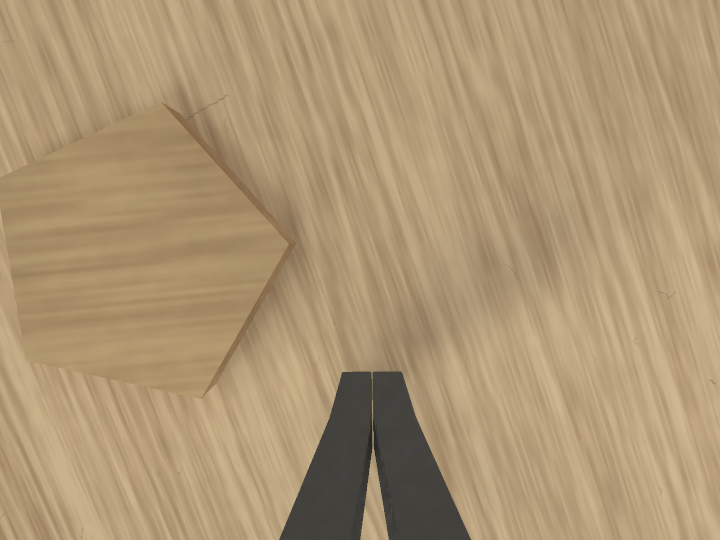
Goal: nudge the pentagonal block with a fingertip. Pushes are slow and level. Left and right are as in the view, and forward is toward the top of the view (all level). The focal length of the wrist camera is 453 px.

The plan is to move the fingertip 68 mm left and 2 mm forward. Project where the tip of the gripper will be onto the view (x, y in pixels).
[145, 377]

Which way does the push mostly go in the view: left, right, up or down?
left

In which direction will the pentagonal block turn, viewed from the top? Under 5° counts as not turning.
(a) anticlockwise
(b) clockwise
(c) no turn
b
